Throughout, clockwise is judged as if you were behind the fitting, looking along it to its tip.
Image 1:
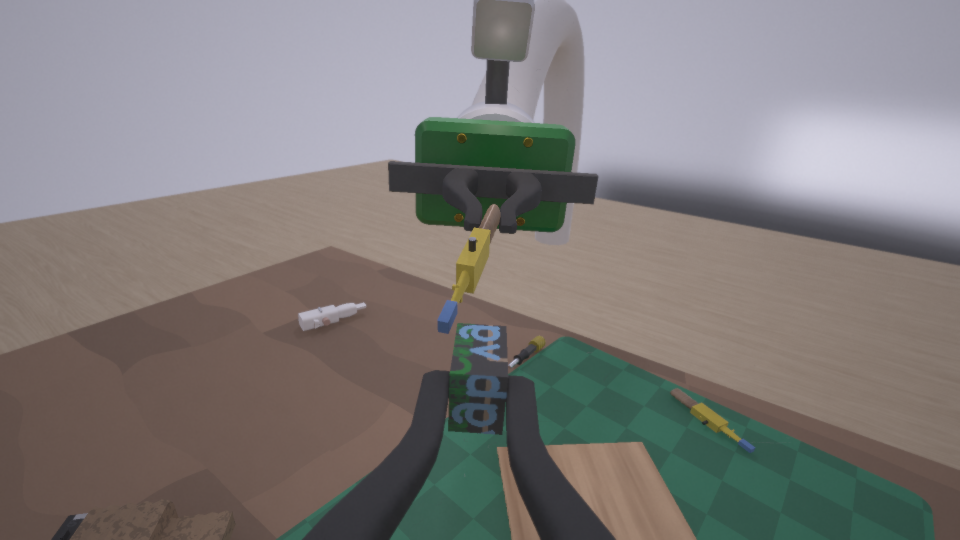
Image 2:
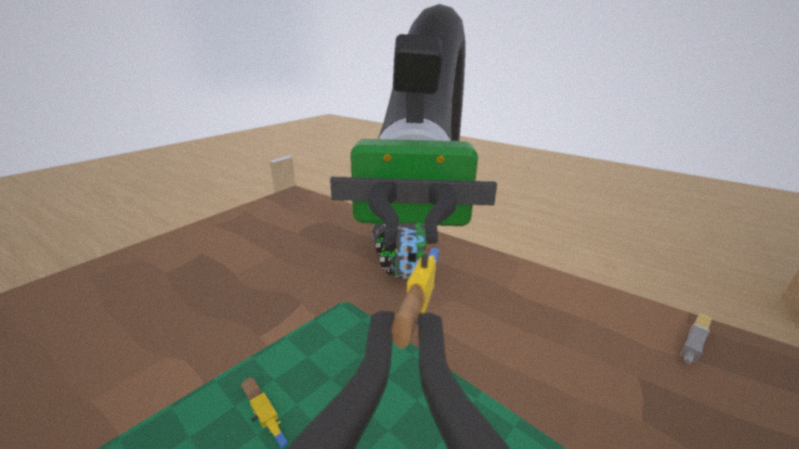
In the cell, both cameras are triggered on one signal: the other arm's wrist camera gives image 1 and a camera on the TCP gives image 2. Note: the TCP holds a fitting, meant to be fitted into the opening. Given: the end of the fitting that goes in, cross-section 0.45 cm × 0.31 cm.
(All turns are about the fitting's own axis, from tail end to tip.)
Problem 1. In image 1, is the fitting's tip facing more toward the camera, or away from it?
toward
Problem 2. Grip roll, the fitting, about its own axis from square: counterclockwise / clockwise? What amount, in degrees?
1° clockwise
